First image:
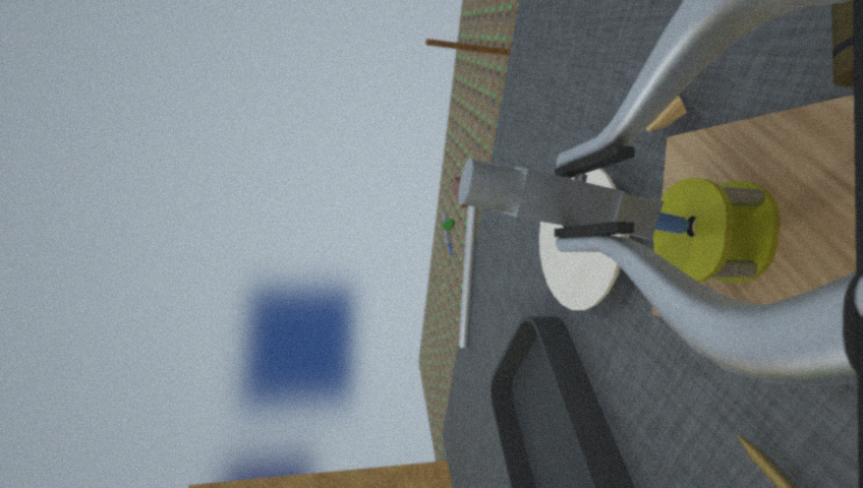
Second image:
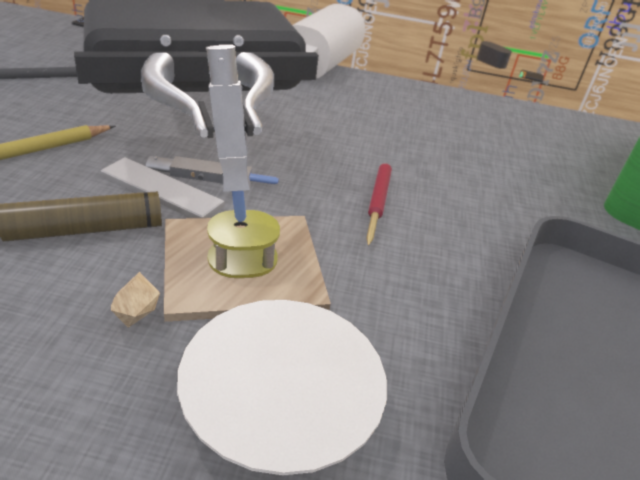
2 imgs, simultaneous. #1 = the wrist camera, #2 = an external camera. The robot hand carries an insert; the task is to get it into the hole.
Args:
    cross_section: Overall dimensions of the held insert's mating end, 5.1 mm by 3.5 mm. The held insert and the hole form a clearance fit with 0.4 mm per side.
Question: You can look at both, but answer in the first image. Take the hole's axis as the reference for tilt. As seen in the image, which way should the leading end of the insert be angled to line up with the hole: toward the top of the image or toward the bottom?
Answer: top
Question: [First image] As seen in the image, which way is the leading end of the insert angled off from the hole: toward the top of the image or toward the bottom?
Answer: bottom
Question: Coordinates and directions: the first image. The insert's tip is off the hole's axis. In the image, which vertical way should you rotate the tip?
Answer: Up
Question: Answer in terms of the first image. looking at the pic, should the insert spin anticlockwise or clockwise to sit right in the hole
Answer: anticlockwise
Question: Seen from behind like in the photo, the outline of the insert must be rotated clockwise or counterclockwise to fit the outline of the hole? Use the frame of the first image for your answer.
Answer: counterclockwise
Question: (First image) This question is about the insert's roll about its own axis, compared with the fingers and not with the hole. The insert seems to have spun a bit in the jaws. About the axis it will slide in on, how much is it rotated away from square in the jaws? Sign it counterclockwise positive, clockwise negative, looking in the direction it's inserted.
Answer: -15°
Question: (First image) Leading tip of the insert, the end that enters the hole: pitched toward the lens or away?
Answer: Away
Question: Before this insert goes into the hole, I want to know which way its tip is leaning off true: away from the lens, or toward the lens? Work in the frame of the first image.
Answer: Away from the lens
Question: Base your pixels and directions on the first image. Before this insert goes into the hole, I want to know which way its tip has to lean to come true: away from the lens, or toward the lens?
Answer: Toward the lens
